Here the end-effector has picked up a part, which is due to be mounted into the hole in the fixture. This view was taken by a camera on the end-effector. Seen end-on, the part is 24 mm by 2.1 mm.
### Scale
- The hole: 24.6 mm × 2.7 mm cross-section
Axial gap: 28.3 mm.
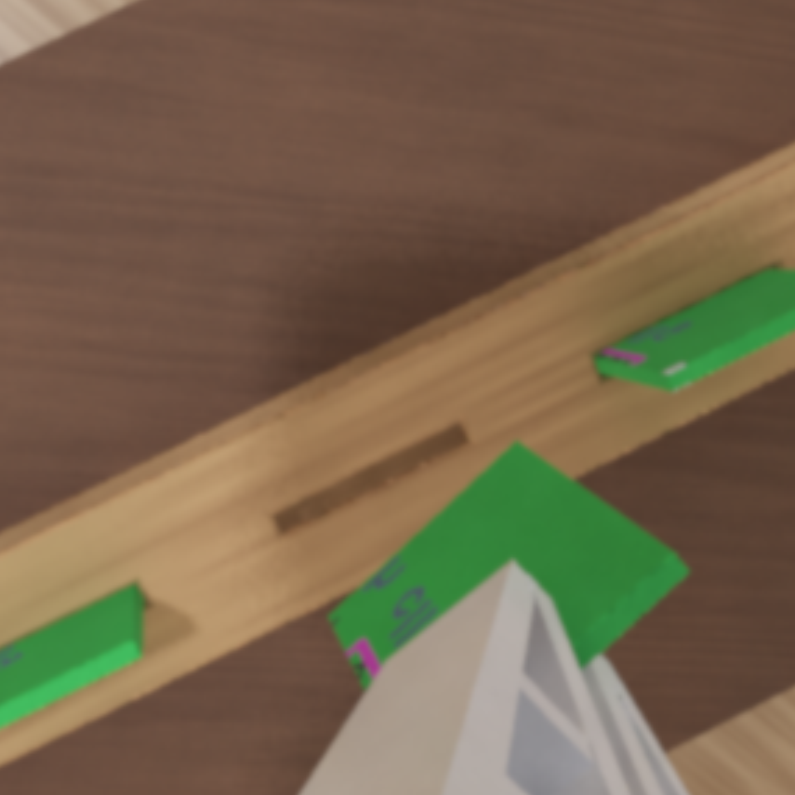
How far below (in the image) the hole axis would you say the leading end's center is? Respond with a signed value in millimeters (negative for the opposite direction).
0.0
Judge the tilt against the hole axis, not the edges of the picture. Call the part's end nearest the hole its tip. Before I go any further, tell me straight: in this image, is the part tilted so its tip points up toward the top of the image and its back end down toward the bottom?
Yes
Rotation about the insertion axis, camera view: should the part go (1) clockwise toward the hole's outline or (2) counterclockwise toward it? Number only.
1
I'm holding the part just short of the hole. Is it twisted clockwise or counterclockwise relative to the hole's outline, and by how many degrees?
Counterclockwise, 18 degrees.
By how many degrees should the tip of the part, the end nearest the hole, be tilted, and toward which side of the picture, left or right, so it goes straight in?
2° to the right
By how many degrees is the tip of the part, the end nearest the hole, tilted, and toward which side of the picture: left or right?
2° to the left
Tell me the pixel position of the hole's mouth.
(372, 479)
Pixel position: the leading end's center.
(428, 535)
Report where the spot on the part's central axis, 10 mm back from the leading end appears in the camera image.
(459, 572)
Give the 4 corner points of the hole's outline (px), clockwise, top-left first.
(272, 516), (462, 422), (471, 443), (282, 537)
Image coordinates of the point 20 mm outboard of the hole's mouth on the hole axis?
(408, 516)
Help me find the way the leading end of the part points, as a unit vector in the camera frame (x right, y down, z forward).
[-0.21, -0.31, 0.93]
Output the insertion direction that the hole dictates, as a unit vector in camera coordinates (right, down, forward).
[-0.17, -0.23, 0.96]
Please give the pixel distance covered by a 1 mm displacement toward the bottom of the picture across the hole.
8.5
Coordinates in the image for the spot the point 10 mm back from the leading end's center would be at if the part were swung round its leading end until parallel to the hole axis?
(454, 562)
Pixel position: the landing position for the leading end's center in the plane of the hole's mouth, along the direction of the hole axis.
(372, 479)
